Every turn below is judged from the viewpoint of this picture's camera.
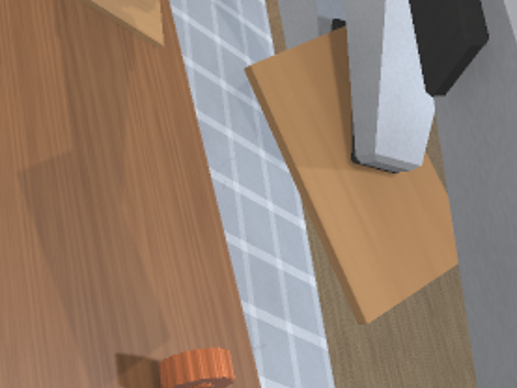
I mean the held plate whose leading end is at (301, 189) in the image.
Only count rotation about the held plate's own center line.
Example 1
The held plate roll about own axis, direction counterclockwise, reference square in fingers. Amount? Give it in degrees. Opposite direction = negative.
+7.9
